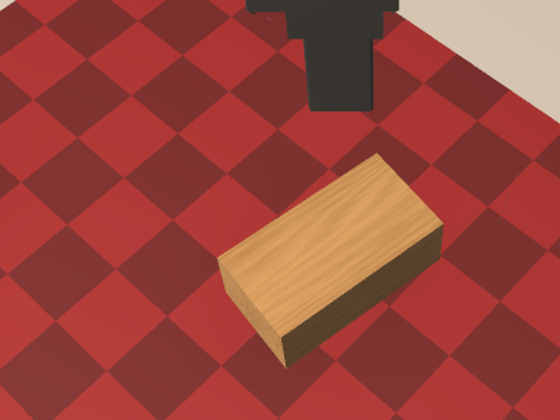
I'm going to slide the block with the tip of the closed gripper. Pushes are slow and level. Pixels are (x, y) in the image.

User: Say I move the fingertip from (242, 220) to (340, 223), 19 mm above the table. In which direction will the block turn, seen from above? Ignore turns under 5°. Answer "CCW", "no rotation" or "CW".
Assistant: CW
